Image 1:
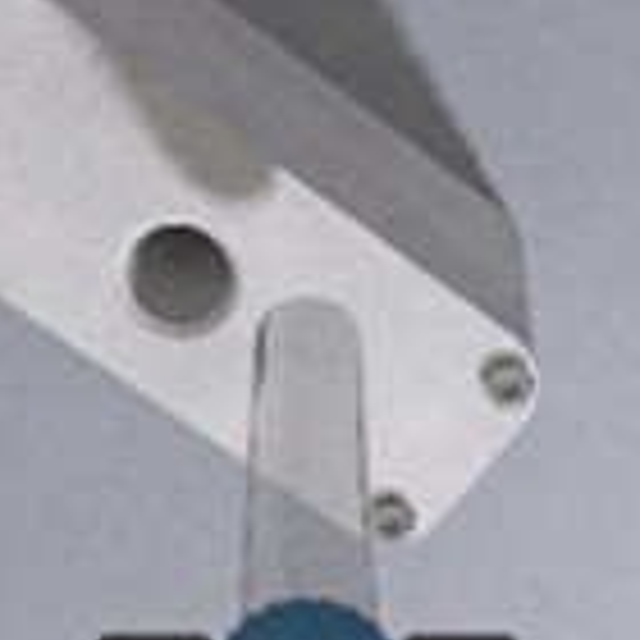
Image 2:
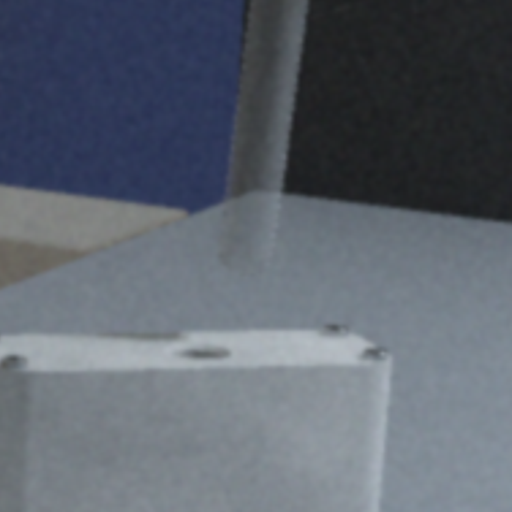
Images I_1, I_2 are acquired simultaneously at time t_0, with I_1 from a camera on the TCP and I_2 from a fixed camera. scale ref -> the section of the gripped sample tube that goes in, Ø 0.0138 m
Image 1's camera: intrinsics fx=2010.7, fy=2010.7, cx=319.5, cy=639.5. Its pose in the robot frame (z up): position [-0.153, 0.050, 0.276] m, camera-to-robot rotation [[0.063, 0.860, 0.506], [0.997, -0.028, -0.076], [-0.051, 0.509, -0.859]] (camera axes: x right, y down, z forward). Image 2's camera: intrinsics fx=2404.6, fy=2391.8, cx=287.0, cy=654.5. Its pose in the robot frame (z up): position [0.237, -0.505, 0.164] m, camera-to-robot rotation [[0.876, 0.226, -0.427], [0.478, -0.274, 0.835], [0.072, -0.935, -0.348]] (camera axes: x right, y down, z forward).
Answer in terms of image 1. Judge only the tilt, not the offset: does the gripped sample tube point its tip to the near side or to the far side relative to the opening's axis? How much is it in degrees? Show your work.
If it were straight, the gripped sample tube would be seen about 22° from end-on
It's seen about 25° from end-on
Its back end leans 25 - 22 = 3° to the far side, so its tip points to the near side
Answer: near side, 3°

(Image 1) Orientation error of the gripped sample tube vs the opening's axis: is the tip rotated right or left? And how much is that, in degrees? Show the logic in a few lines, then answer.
Tip at [308, 328]
50 mm back along its center line: [307, 530]
If it were straight, that would be at [281, 510]
The difference has a component of 31.2 px right
At about 9.6 px/mm, that's 31.2 / 9.6 = 3.2 mm
Its back end leans asin(3.2 / 50) = 4° that way, so its tip points left
Answer: left, 4°

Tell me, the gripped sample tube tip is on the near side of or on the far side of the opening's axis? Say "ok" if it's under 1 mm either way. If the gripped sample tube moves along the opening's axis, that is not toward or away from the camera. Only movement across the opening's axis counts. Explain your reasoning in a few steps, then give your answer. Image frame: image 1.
Image 1: tip at [308, 328], opening at [178, 279]
Image 2: tip at [241, 276], opening at [198, 351]
Let g be the gap along the axis, d the offset away from image 1's camera, and s the offset to the right in image 1
s ≈ 17.7 mm
In image 1 it looks 0.7 mm out along the axis: 0.37 g + 0.93 d - 0.08 s = 0.7
In image 2 it looks 19.9 mm out along the axis: 0.97 g - 0.17 d + 0.16 s = 19.9
Solving: g = 16.8 mm, d = -4.4 mm
Answer: near side
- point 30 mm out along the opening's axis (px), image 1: [150, 367]
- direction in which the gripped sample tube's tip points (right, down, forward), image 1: [0.00, -0.55, 0.84]
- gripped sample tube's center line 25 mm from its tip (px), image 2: [255, 179]
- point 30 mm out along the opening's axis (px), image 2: [205, 233]
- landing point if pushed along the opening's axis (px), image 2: [237, 340]
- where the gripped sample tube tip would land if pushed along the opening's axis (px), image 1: [315, 280]
